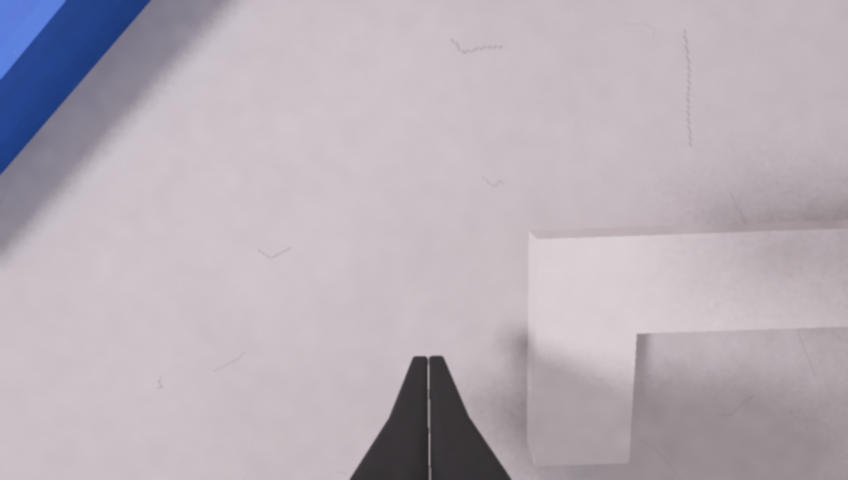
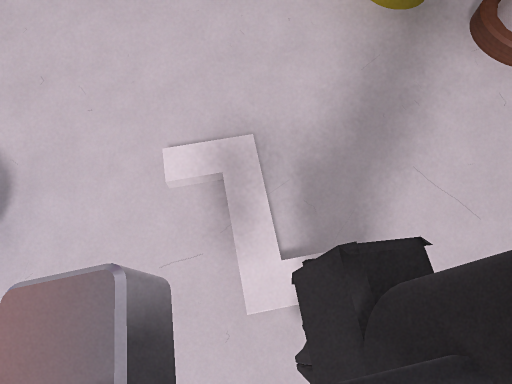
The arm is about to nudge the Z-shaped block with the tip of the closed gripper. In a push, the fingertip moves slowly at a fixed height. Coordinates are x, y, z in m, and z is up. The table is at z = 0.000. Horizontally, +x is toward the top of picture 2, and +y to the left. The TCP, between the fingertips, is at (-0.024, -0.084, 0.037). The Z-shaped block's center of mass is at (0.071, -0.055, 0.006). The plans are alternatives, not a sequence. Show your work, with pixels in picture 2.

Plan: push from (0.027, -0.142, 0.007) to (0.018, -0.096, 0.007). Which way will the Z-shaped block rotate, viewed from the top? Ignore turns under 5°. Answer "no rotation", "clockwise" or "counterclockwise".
Center of mass: (250, 216)
Path: (375, 275) to (310, 289)
Looking along the push, its line passes 0.059 m left of the center of mass.
Pushing on the left turns it clockwise.
Answer: clockwise

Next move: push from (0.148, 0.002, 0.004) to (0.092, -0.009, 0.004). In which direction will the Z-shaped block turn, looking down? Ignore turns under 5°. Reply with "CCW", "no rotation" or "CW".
Center of mass: (250, 216)
Path: (182, 129) to (190, 190)
Looking along the push, its line passes 0.042 m right of the center of mass.
Pushing on the right turns it counterclockwise.
Answer: CCW

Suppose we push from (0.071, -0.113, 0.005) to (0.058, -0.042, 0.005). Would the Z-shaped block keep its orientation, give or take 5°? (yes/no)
Center of mass: (250, 216)
Path: (327, 216) to (232, 234)
Looking along the push, its line passes 0.010 m left of the center of mass.
Pushing on the left turns it clockwise.
Answer: no
